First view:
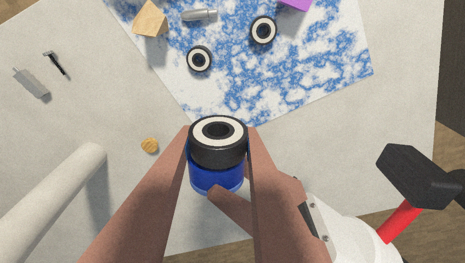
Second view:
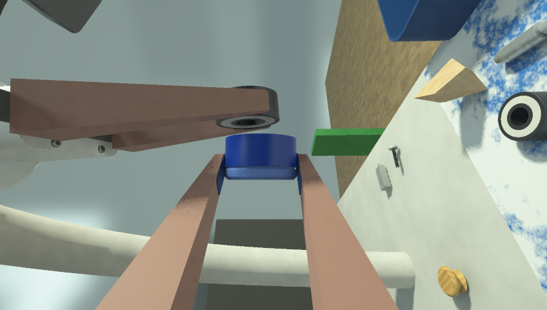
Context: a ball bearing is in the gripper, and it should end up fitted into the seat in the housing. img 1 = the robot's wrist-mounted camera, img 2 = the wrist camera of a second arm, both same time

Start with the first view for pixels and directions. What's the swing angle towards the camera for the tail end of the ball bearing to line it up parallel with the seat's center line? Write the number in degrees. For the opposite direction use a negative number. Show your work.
If it were straight, the ball bearing would be seen about 54° from end-on
It's seen about 50° from end-on
Its tail end leans 54 - 50 = 4° nearer to the camera, so its leading end points further from the camera
Answer: -4
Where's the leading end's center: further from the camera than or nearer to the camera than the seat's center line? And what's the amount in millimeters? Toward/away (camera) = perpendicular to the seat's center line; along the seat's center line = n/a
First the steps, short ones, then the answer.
The first view: leading end at [218, 148], seat at [216, 153]
The second view: leading end at [248, 122], seat at [261, 139]
Let g be the gap along the axis, d the offset away from the first view's camera, and s the offset to the right in the first view
s ≈ 1.7 mm
In the first view it looks 3.1 mm out along the axis: 0.8 g + 0.6 d = 3.1
In the second view it looks -7.9 mm across the axis (right is positive): 1.0 d + 0.03 s = -7.9
Solving: g = 9.8 mm, d = -8.0 mm
Answer: Nearer, 8.0 mm
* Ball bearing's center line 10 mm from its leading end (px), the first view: [218, 137]
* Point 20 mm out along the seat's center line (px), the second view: [261, 107]
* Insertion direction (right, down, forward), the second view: [0.00, 0.99, -0.11]
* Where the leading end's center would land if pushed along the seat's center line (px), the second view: [247, 138]
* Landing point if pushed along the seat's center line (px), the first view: [218, 160]
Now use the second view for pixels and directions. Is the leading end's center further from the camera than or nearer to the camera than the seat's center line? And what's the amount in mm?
Nearer, 1.8 mm
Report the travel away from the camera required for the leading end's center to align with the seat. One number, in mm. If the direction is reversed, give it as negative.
1.8
